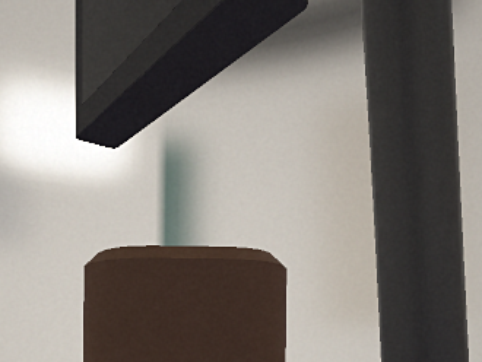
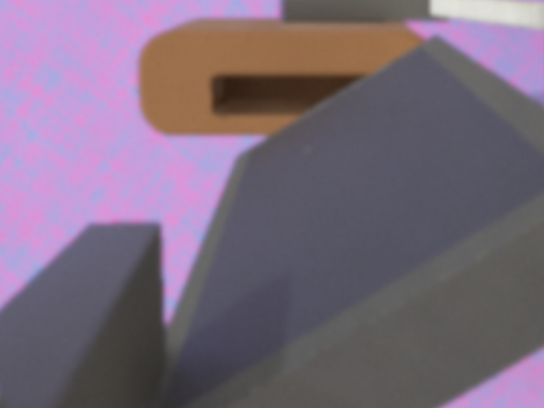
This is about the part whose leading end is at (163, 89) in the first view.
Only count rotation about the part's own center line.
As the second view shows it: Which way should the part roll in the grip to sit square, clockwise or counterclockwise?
Clockwise

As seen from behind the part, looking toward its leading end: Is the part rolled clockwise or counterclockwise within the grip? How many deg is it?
31° counterclockwise

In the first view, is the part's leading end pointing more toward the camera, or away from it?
Toward

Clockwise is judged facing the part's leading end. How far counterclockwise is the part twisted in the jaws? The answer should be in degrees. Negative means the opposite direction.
-31

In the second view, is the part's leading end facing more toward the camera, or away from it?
Away
